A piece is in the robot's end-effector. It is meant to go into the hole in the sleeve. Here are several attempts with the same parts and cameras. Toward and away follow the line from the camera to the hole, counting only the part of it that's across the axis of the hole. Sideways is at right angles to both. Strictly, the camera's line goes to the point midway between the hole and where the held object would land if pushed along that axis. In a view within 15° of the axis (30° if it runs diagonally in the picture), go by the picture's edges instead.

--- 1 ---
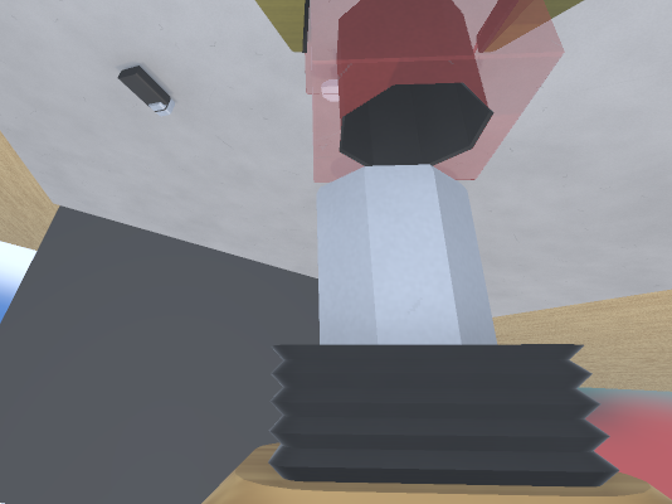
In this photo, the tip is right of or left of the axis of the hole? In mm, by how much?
left, 5.5 mm
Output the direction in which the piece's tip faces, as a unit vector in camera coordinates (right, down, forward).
[0.00, -0.91, 0.41]
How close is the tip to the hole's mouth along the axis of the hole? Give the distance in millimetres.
12.5 mm

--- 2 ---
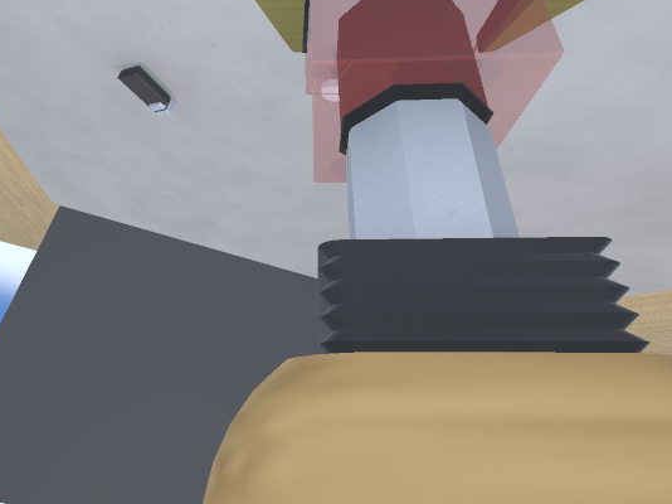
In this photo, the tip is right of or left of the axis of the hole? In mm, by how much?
0.0 mm
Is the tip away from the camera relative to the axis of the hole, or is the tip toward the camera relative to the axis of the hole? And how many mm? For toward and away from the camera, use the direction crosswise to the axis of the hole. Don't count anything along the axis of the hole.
0.0 mm
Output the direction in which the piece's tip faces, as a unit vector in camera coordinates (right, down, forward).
[0.01, -0.89, 0.45]
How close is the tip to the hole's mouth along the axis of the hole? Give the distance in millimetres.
1.7 mm

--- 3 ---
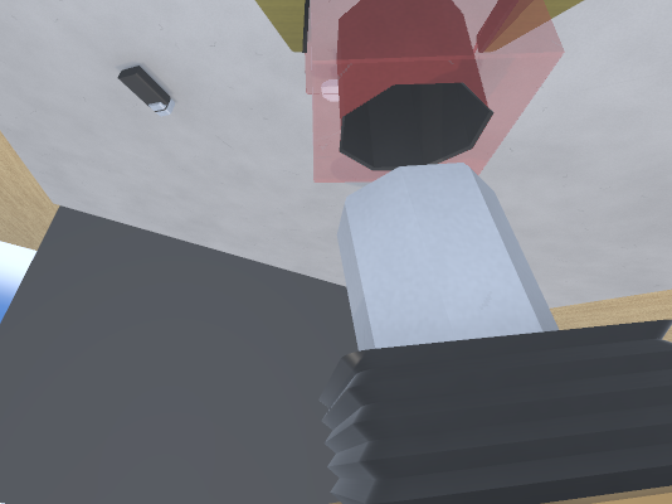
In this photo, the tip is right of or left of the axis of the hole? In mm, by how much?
left, 1.9 mm
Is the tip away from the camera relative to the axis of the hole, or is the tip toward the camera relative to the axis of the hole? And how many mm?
toward, 1.3 mm
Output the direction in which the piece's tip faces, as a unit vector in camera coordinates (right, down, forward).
[-0.10, -0.83, 0.56]
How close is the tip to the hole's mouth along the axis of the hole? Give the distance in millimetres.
15.1 mm

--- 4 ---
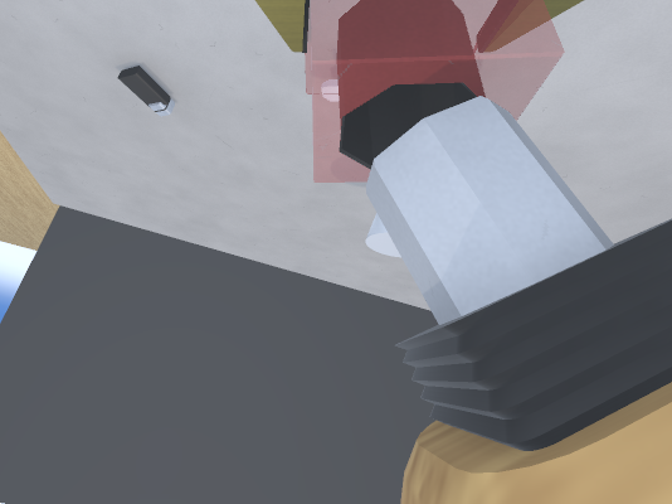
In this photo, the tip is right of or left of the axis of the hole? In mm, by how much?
right, 2.7 mm
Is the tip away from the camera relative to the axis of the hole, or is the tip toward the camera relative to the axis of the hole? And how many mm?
toward, 3.6 mm
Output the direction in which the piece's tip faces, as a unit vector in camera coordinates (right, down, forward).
[-0.39, -0.84, 0.38]
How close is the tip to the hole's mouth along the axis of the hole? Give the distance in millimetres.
6.2 mm

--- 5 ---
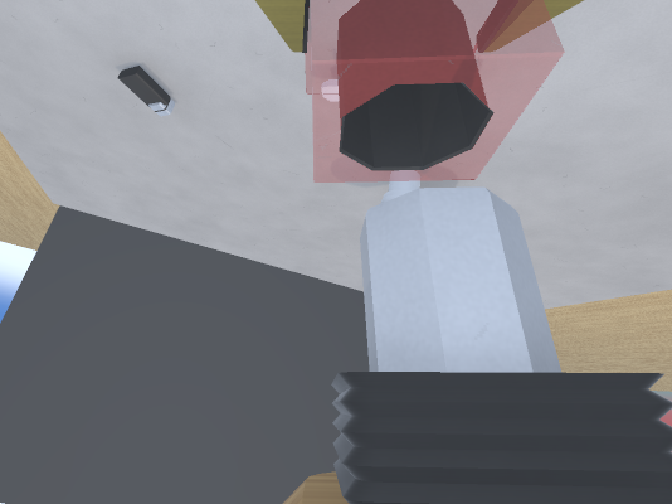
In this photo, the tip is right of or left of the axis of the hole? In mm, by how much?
right, 1.2 mm
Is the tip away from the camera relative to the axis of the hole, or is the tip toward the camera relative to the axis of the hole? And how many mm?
away, 2.8 mm
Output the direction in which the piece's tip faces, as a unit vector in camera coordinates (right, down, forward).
[0.01, -0.89, 0.45]
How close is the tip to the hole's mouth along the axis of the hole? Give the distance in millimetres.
15.8 mm

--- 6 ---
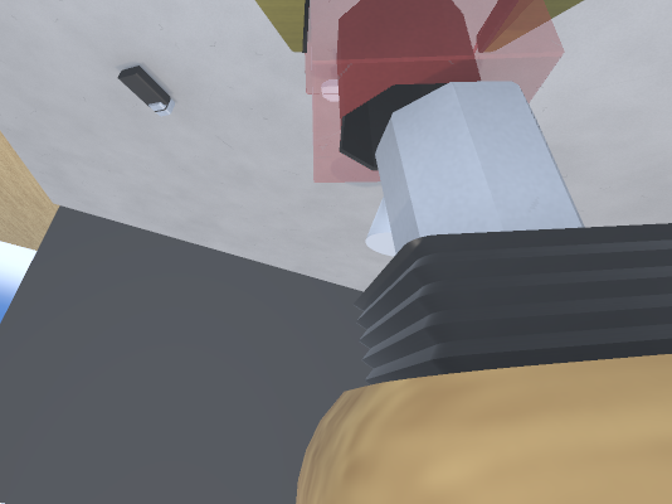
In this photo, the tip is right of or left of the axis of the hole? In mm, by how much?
right, 6.2 mm
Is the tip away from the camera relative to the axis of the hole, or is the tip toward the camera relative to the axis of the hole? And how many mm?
toward, 2.7 mm
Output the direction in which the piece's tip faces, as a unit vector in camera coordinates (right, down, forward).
[-0.08, -0.89, 0.46]
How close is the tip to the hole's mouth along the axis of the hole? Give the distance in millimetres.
2.8 mm

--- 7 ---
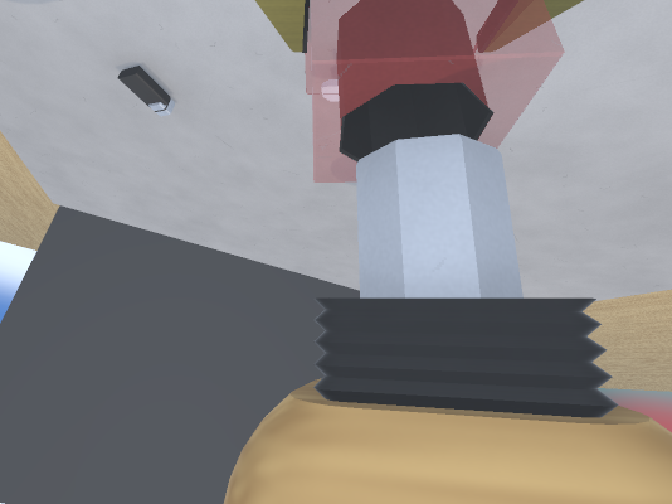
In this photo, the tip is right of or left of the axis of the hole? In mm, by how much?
right, 1.3 mm
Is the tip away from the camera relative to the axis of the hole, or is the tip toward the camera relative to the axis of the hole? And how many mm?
away, 3.0 mm
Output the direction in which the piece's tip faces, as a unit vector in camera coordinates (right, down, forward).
[0.02, -0.95, 0.31]
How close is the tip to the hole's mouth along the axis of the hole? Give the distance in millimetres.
4.9 mm

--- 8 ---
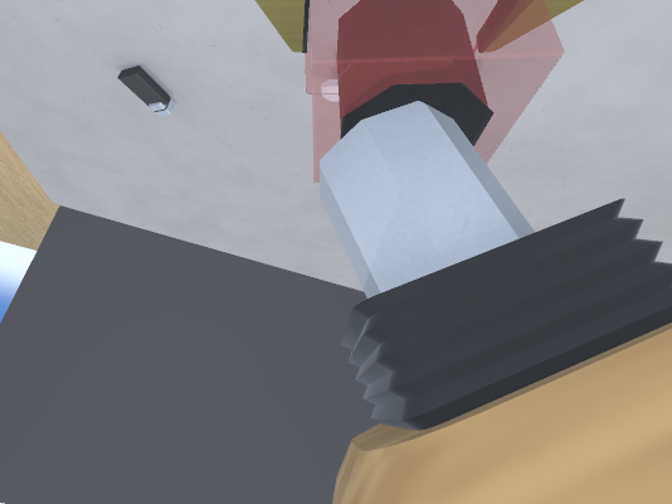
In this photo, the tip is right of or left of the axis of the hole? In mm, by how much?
left, 5.5 mm
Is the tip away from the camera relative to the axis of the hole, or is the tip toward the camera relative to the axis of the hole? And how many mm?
toward, 3.5 mm
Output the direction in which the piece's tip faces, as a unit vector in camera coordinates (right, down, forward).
[-0.35, -0.82, 0.46]
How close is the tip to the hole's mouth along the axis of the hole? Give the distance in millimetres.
5.4 mm
